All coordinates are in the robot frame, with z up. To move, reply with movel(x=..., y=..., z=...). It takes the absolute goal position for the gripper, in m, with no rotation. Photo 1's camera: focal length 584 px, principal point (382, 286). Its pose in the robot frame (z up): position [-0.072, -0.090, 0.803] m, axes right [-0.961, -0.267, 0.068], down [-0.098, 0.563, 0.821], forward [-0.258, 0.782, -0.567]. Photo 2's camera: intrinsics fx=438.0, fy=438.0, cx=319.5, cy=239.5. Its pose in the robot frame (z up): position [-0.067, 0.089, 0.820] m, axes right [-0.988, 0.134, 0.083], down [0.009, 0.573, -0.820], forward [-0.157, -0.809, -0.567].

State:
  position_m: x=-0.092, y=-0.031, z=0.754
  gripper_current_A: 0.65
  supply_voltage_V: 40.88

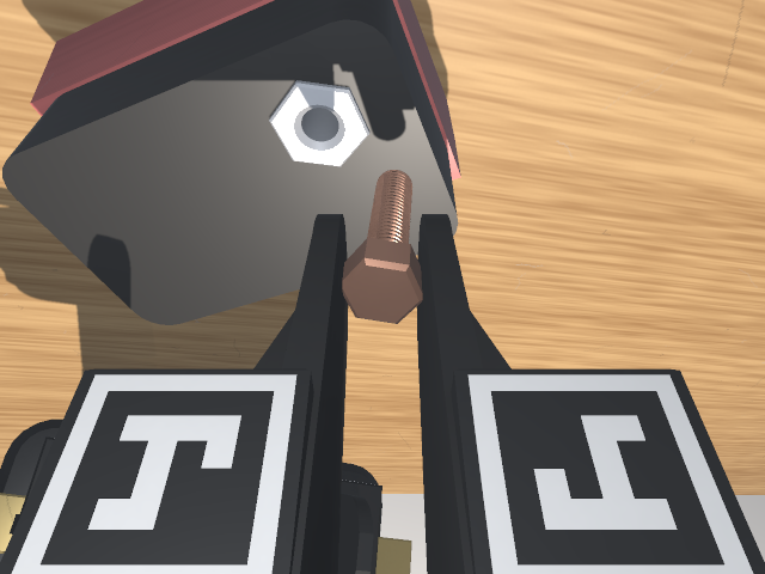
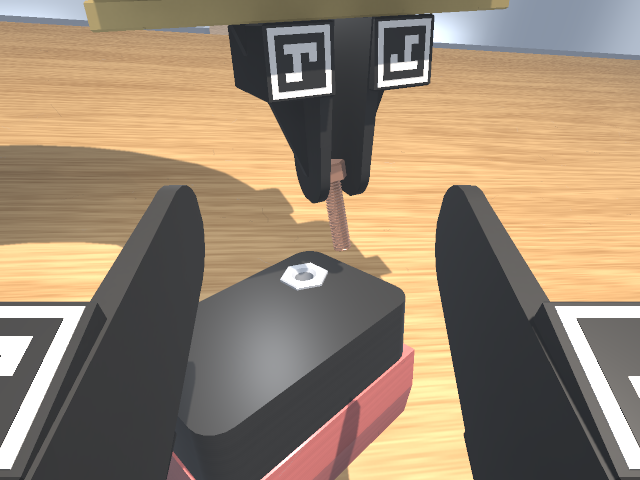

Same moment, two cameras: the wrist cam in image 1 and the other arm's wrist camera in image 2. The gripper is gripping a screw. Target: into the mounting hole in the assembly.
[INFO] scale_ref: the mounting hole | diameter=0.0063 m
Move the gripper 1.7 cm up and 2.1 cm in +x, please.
movel(x=-0.071, y=-0.031, z=0.771)

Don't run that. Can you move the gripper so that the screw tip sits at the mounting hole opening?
movel(x=-0.080, y=-0.031, z=0.743)
